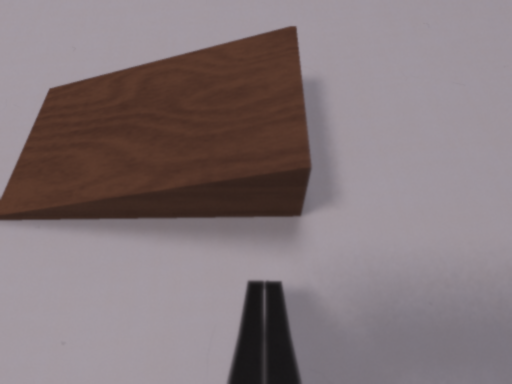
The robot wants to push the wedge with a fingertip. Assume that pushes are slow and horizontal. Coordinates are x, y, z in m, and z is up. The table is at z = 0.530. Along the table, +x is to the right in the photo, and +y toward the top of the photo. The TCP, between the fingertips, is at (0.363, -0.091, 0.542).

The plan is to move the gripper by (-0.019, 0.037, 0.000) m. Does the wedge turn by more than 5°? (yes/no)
no

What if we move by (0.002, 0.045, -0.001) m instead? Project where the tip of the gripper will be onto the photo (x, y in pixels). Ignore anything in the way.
(269, 151)

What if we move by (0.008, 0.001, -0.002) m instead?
(297, 299)
